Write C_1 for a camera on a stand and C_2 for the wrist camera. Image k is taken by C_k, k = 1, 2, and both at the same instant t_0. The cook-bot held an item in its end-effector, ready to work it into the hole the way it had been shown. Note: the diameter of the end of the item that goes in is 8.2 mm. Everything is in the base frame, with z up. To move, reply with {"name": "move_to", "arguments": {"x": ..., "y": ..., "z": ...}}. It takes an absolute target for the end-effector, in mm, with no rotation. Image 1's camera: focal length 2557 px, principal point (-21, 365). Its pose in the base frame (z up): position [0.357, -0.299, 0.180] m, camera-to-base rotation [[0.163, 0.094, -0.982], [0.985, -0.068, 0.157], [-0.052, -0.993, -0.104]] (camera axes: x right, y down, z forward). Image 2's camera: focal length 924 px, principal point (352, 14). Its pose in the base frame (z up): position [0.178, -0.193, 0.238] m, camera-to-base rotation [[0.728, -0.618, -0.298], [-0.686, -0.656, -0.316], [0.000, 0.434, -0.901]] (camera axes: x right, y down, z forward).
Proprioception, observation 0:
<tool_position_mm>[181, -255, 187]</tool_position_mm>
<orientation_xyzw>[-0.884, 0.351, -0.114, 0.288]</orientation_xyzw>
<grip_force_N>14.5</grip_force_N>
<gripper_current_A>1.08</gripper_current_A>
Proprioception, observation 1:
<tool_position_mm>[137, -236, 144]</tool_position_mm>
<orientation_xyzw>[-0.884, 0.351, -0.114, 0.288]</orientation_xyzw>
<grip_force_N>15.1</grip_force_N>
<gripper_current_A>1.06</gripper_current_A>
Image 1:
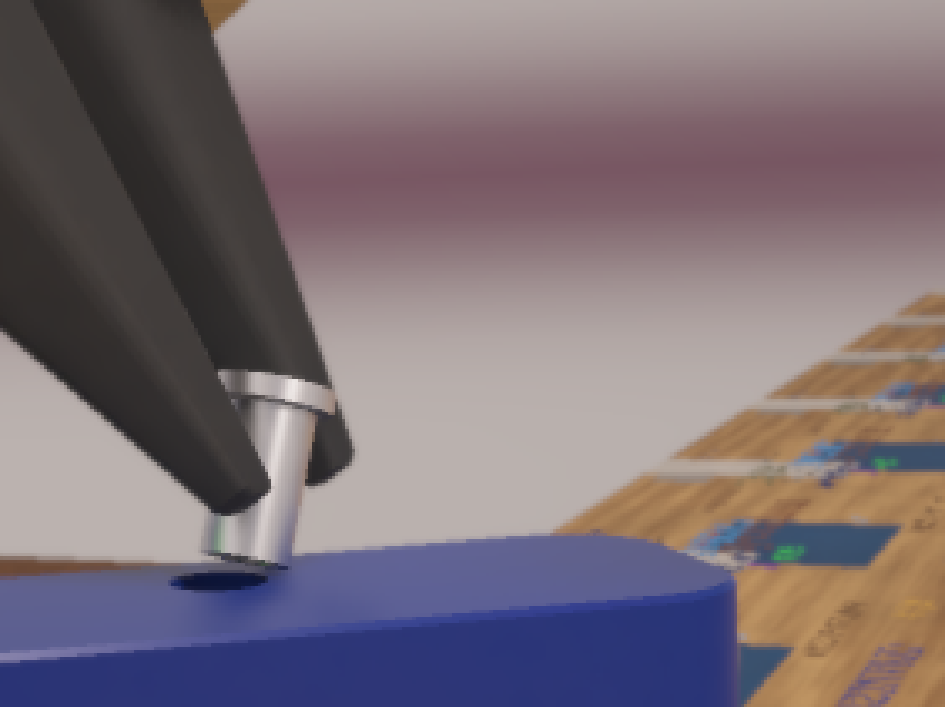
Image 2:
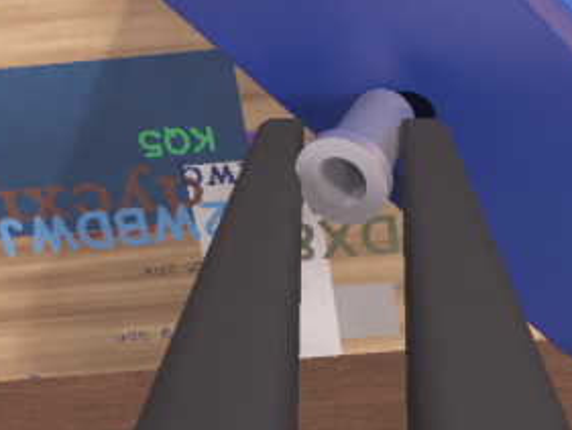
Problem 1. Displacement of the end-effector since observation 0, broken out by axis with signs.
[-44, 19, -43]

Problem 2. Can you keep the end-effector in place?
{"name": "move_to", "arguments": {"x": 137, "y": -236, "z": 144}}
